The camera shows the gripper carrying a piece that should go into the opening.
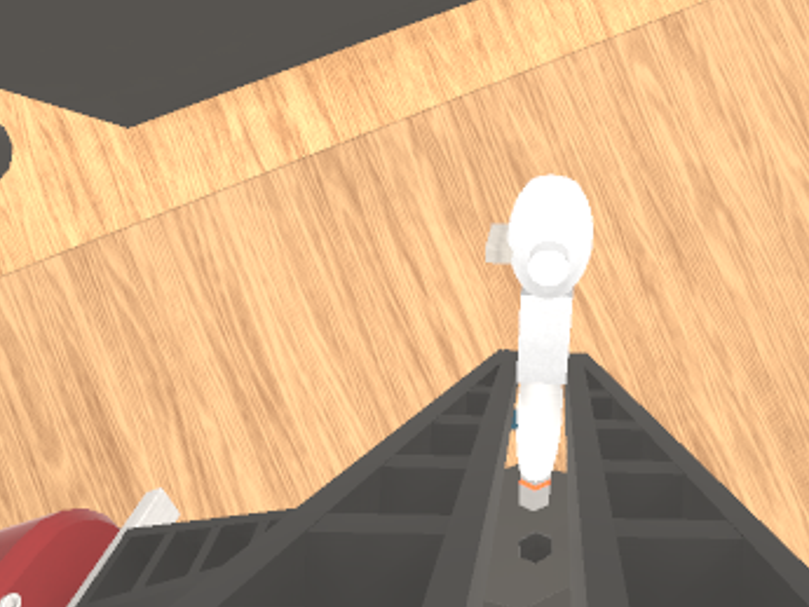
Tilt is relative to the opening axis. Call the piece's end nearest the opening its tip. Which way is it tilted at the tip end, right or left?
left

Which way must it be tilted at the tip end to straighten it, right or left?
right

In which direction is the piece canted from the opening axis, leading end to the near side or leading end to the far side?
far side

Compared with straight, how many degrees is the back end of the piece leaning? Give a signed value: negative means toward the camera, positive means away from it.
-2°
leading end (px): (534, 498)
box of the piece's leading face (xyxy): [518, 485, 548, 511]
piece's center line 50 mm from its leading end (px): (546, 298)
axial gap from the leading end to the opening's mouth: 14.1 mm
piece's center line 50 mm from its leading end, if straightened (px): (528, 294)
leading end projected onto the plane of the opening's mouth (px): (535, 546)
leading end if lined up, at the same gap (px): (534, 497)
